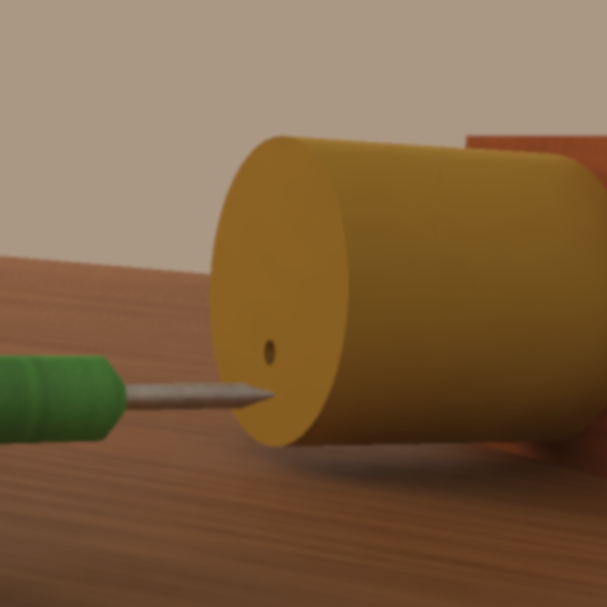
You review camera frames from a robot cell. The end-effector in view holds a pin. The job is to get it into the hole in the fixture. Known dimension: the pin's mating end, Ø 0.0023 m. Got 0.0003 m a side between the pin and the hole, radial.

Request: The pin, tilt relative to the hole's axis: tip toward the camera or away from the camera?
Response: Away
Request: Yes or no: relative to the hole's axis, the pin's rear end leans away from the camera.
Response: No
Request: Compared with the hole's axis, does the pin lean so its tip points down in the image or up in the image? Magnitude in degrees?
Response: Up, 1°
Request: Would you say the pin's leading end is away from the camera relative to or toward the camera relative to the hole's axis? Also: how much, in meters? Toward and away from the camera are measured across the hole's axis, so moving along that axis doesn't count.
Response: Toward, 0.0284 m
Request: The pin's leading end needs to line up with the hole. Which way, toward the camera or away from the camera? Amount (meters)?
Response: Away, 0.0284 m
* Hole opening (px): (269, 352)
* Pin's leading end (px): (273, 394)
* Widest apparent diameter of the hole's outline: 26 px
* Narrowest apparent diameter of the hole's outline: 11 px
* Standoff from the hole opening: 0.0137 m
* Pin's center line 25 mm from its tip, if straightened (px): (18, 396)
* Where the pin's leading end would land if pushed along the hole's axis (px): (399, 394)
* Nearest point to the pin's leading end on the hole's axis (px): (156, 351)
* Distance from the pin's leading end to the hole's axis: 0.0287 m
